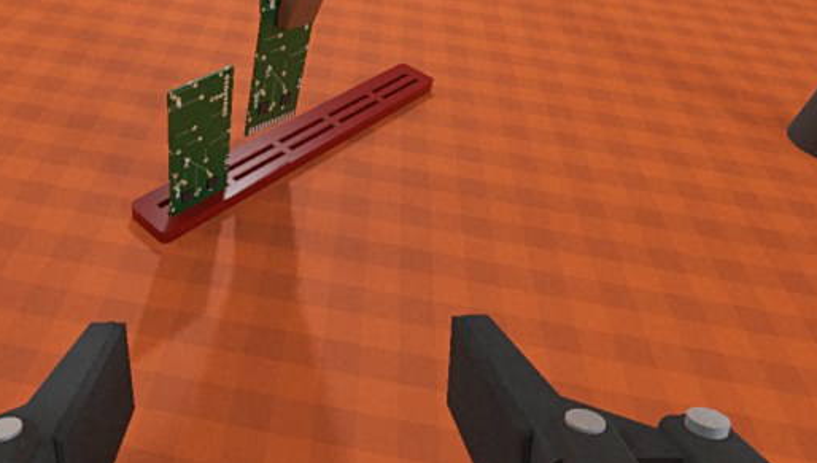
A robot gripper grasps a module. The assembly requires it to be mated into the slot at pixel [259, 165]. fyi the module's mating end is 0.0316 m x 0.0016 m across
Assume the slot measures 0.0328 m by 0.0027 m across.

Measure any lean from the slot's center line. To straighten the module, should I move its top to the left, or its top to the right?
Top to the left
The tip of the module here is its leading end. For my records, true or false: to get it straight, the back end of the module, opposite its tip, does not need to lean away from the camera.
True
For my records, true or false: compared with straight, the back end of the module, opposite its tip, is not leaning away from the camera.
False
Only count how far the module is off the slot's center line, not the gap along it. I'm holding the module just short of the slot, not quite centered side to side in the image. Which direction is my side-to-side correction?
Leftward.
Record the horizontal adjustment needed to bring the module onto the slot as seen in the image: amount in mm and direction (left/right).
3 mm left
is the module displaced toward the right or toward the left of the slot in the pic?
toward the right
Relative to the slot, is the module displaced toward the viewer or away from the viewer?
Away from the viewer
